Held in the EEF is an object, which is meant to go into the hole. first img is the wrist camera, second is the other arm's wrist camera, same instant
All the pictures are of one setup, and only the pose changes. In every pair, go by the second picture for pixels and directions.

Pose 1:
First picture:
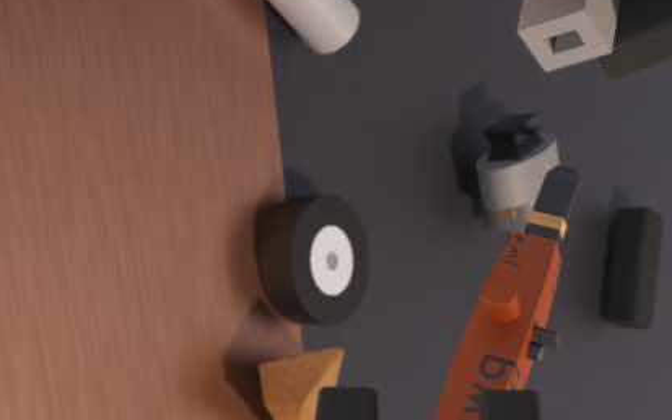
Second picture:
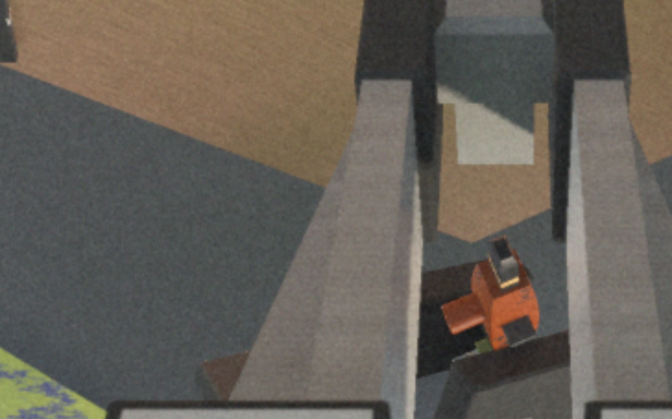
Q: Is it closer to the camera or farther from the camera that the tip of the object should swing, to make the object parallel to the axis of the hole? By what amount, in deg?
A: Farther, 13 degrees
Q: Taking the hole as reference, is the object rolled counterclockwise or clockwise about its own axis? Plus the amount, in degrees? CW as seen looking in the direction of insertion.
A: Clockwise, 23 degrees
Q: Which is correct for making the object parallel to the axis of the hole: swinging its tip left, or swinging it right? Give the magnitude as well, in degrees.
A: Right, 1 degree
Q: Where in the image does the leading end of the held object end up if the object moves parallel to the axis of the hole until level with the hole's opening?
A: (502, 151)
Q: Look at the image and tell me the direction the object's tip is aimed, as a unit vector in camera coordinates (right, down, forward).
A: [-0.01, -0.46, -0.89]

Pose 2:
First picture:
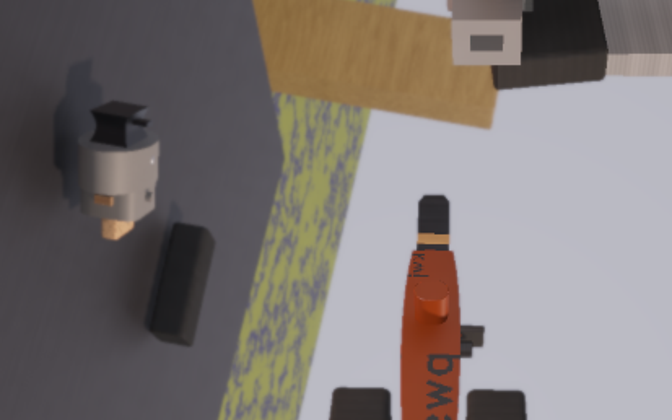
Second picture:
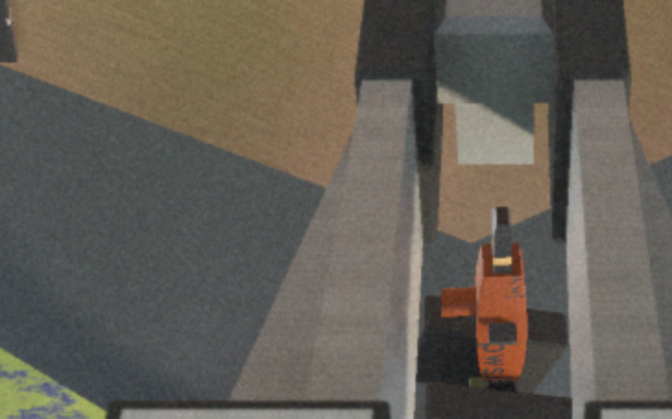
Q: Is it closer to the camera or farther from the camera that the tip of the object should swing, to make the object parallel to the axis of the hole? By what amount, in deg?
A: Closer, 2 degrees
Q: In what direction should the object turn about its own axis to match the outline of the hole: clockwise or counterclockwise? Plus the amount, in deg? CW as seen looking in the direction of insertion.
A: Counterclockwise, 3 degrees
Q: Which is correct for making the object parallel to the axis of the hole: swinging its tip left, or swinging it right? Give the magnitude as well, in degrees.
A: Left, 1 degree
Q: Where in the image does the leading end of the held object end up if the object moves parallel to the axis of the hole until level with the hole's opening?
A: (501, 83)
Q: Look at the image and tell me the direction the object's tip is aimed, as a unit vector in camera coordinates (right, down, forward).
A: [0.01, -0.68, -0.73]

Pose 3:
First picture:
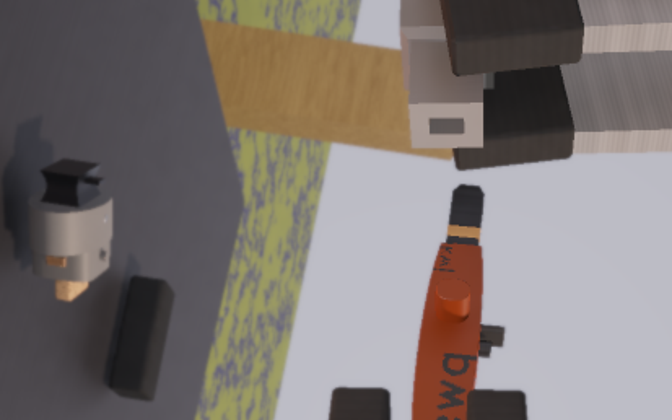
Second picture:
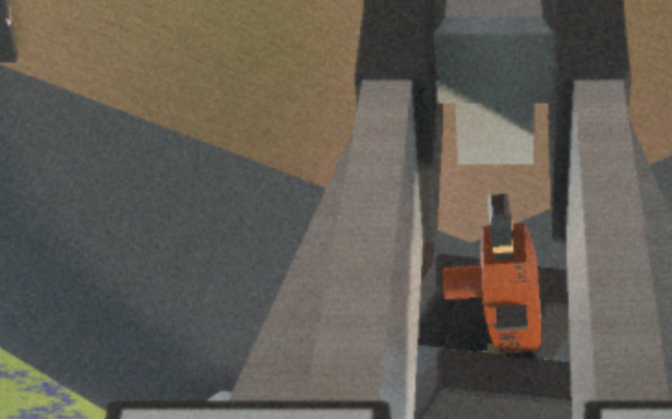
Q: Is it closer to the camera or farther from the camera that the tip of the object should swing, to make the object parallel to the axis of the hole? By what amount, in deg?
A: Farther, 6 degrees
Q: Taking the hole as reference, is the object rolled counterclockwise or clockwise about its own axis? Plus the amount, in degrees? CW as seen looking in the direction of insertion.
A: Clockwise, 2 degrees
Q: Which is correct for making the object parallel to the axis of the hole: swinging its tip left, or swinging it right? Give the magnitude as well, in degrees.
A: Right, 4 degrees
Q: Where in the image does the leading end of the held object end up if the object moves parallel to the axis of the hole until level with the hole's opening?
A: (497, 149)
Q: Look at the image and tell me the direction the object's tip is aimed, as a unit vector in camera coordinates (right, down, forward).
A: [-0.07, -0.57, -0.82]

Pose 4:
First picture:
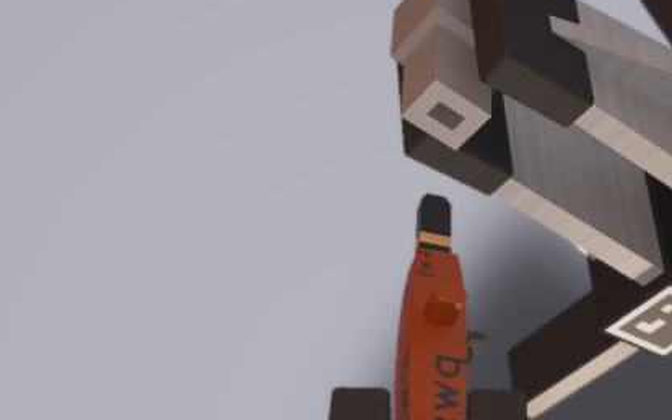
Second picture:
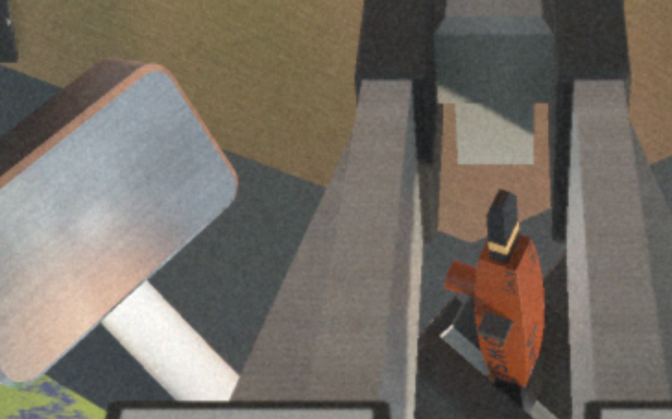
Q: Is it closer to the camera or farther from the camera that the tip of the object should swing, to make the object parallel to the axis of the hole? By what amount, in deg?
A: Closer, 3 degrees
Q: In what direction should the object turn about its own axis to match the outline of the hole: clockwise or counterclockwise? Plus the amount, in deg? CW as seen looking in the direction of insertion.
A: Clockwise, 21 degrees
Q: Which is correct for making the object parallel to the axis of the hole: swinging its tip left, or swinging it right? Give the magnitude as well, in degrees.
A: Right, 3 degrees
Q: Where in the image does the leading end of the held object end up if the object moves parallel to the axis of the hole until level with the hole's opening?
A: (500, 118)
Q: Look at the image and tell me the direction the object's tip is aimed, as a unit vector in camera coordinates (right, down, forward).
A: [-0.05, -0.69, -0.72]

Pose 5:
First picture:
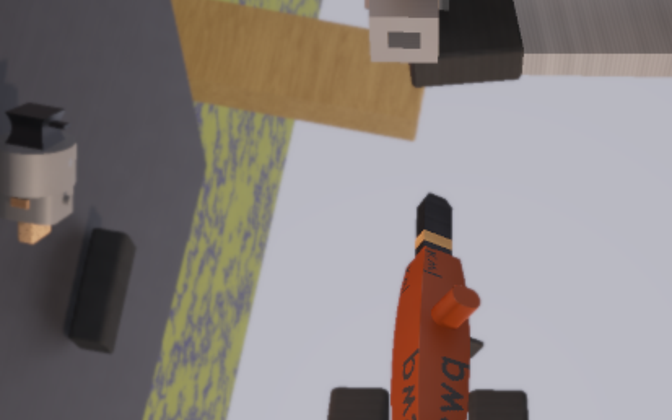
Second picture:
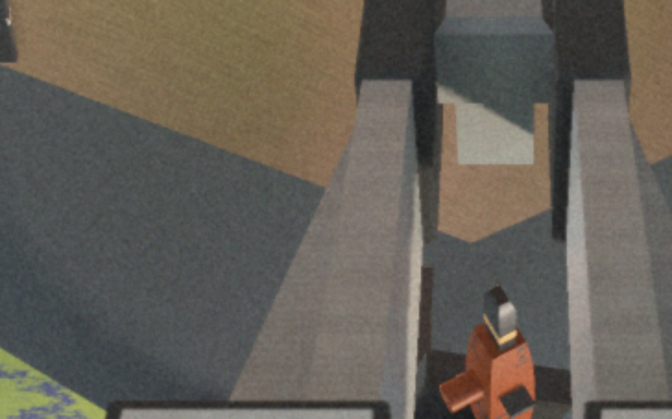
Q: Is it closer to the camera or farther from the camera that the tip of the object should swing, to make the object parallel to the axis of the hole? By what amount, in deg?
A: 0 degrees
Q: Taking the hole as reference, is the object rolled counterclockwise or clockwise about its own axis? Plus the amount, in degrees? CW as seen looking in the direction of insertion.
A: Clockwise, 29 degrees
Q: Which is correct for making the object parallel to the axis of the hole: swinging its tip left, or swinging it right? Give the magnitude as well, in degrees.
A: 0 degrees
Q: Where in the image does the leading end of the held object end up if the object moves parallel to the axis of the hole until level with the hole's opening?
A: (498, 164)
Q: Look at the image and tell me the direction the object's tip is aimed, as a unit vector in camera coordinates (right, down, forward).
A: [0.00, -0.65, -0.76]
